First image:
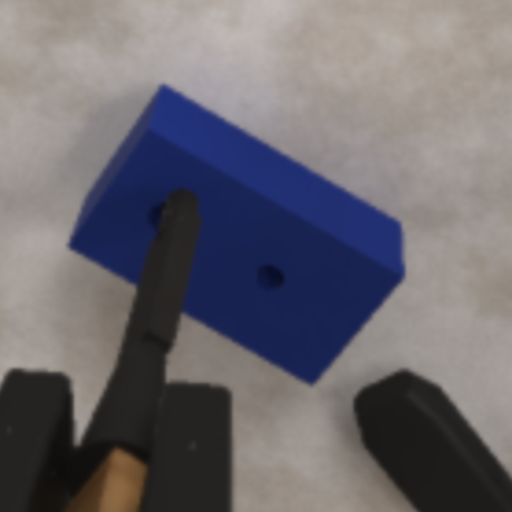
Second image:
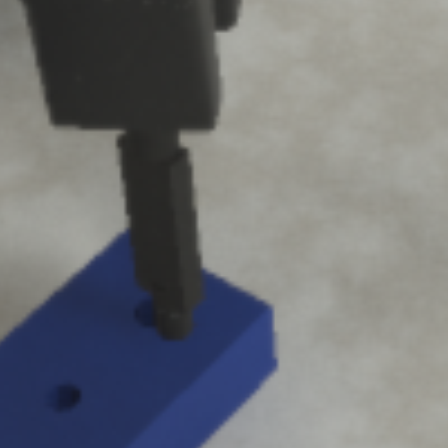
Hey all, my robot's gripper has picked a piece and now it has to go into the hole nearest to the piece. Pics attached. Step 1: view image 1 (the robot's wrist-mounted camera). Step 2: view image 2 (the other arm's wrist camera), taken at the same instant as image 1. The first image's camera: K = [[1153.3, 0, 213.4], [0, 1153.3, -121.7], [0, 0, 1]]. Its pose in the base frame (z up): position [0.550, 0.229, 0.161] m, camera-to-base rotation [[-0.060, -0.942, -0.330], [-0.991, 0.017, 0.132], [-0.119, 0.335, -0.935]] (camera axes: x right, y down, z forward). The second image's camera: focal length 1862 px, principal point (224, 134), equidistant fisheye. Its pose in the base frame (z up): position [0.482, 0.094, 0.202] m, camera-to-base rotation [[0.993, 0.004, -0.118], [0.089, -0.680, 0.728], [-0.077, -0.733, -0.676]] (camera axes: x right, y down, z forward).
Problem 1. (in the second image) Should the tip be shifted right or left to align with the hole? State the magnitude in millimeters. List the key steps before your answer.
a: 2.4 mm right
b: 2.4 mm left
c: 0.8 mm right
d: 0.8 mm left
Tip at (174, 327), hole at (154, 312)
Gap along the axis ≈ 0.2 mm
Pushed straight in, it lands at (175, 328)
Its miss has a component of 17.7 px right
Scale that way ≈ 7.35 px/mm
Offset = 17.7 / 7.35 = 2.4 mm
So: b
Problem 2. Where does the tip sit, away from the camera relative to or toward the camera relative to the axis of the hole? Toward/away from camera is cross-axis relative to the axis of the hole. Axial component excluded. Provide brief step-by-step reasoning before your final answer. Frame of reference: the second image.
The second image: tip at (174, 327), hole at (154, 312)
The first image: tip at (182, 202), hole at (166, 218)
Let g be the gap along the axis, d the offset away from the second image's camera, and s the offset to the right in the second image
s ≈ 2.4 mm
In the second image it looks -2.5 mm out along the axis: 0.67 g + 0.74 d - 0.01 s = -2.5
In the first image it looks 1.9 mm across the axis (right is positive): -0.87 d - 0.49 s = 1.9
Solving: g = 0.2 mm, d = -3.5 mm
So: Toward
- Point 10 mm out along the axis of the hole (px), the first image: (155, 260)
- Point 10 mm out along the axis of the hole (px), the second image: (146, 262)
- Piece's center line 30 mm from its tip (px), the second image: (155, 167)
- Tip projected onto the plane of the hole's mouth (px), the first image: (183, 201)
